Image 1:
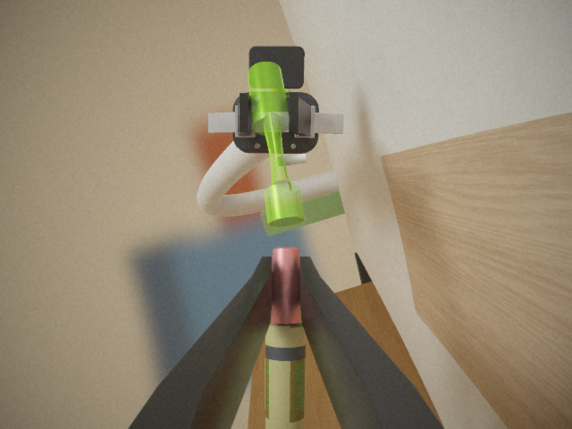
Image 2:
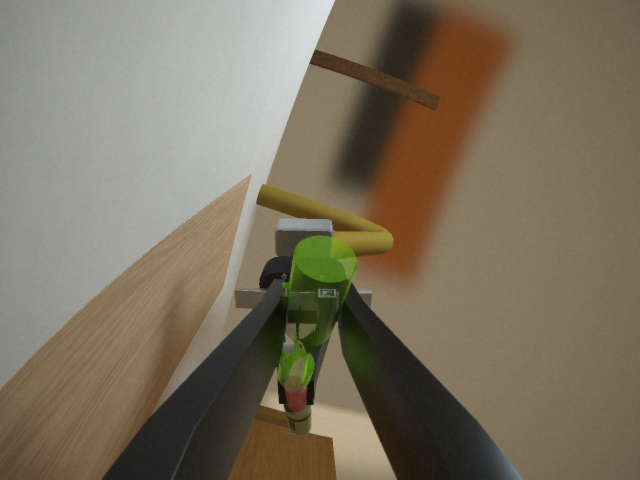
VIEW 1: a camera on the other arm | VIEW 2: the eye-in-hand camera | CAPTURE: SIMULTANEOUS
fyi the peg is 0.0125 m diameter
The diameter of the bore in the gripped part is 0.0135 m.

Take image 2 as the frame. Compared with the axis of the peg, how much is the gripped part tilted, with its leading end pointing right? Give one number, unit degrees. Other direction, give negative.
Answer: -9
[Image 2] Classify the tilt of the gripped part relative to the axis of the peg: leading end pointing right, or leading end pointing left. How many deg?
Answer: Left, 9°
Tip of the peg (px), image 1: (286, 248)
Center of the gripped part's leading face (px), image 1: (286, 222)
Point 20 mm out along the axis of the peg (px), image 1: (286, 206)
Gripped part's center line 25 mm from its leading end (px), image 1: (279, 173)
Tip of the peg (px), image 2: (294, 384)
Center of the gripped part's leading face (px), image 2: (293, 376)
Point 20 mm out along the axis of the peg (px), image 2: (293, 370)
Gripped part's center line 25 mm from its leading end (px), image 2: (299, 355)
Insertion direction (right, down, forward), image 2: [-0.02, 0.73, 0.68]
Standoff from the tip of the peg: 12.4 mm
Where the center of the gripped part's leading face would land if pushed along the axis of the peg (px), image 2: (294, 384)
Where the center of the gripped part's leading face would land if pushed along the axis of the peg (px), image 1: (286, 248)
